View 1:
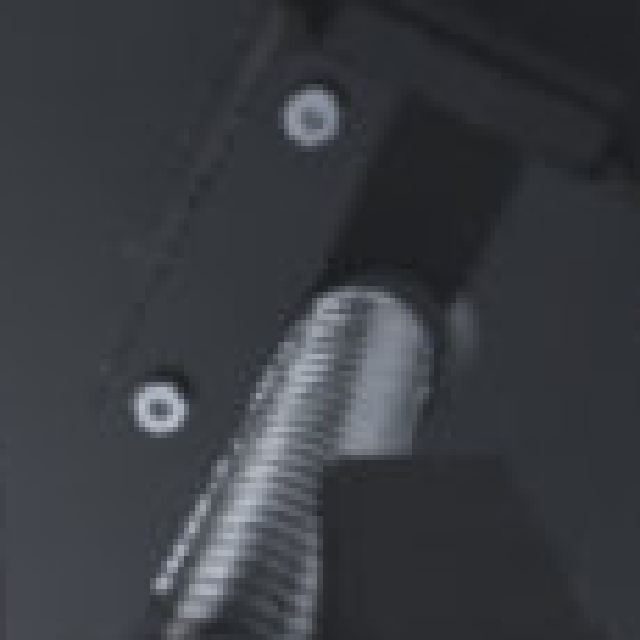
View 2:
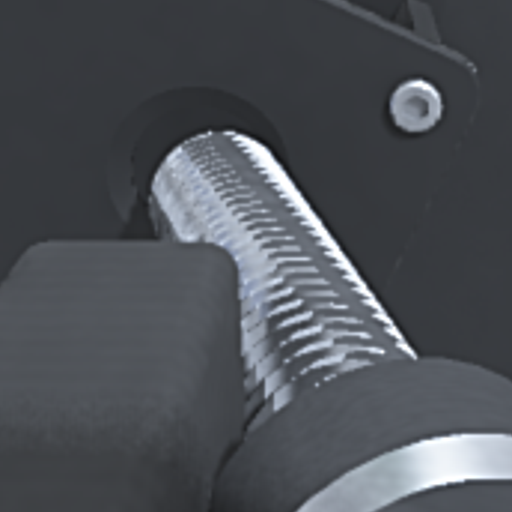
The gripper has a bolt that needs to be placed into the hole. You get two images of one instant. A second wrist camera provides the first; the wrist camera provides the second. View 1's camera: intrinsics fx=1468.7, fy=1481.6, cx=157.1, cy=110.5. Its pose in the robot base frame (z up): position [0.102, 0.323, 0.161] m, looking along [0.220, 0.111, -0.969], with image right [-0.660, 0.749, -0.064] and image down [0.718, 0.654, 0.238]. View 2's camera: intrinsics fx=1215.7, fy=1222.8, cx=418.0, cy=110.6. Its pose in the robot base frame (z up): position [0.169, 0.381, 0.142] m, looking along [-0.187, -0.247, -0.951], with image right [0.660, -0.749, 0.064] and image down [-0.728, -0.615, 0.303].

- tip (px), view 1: [361, 350]
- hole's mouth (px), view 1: [381, 342]
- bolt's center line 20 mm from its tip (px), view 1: [313, 469]
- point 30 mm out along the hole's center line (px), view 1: [418, 516]
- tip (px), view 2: [217, 195]
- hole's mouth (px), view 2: [198, 174]
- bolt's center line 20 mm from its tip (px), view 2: [259, 278]
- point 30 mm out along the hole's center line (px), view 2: [149, 335]
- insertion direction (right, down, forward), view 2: [-0.06, -0.30, 0.95]
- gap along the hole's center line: 3 mm
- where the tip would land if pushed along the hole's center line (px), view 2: [221, 180]
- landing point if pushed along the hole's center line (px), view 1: [359, 334]
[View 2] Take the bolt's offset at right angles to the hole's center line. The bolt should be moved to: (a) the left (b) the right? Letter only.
a
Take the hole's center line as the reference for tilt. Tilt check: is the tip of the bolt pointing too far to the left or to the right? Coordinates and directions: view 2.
left
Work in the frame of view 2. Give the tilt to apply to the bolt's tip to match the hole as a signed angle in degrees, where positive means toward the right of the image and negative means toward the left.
+12.3°
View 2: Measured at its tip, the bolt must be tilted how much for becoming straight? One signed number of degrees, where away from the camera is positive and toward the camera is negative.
-7.5°
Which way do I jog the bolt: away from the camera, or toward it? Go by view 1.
away
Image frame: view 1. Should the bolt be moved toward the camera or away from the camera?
away from the camera
